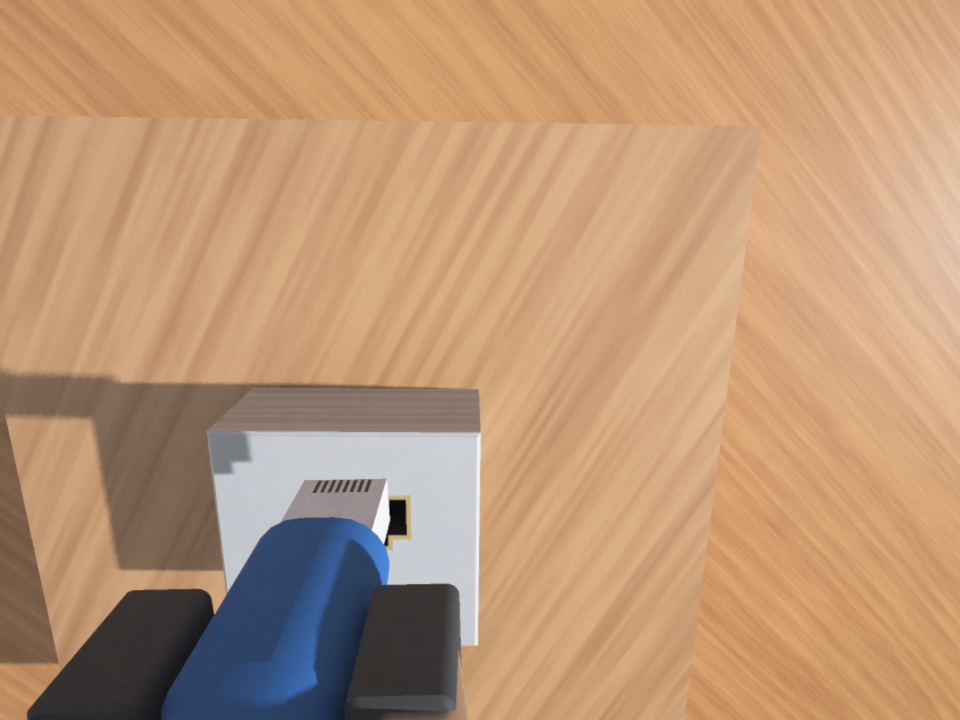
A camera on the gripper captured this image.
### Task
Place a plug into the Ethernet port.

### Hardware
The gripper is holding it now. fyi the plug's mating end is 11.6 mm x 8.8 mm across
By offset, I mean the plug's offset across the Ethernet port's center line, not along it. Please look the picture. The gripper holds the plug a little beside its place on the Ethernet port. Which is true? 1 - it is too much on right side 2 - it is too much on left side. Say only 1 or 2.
2
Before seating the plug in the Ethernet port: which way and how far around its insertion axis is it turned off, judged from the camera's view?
counterclockwise 2°
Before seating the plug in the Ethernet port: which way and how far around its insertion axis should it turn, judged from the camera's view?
clockwise 2°
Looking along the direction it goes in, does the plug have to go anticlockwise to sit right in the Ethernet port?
No
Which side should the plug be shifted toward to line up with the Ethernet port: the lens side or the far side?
the far side
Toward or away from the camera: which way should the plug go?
Away from the camera
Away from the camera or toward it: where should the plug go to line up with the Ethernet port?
Away from it
